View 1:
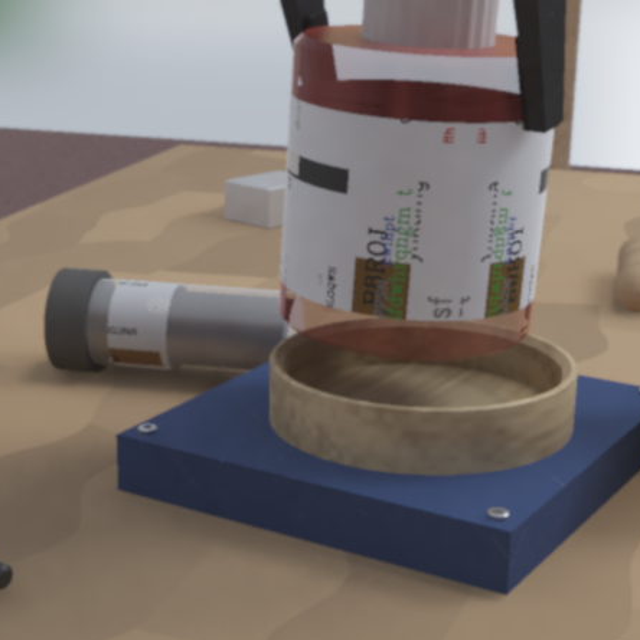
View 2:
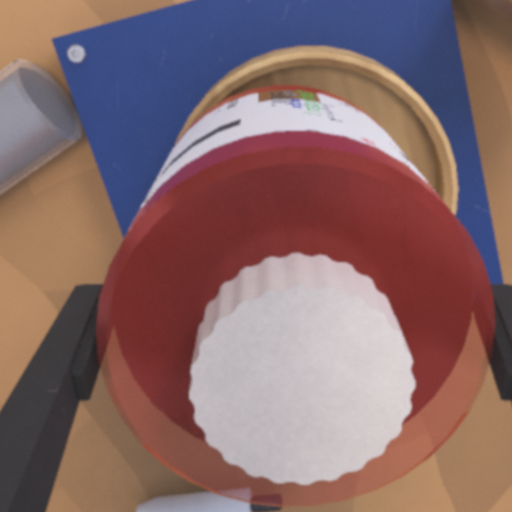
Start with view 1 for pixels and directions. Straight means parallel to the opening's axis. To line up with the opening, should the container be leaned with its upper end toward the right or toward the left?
Its upper end should be leaned toward the left.

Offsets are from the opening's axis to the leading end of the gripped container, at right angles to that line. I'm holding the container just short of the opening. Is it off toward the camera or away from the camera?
It's off away from the camera.

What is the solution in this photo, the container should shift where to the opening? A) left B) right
B

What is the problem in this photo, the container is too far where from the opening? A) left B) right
A

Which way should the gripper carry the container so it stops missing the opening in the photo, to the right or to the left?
It should carry it to the right.
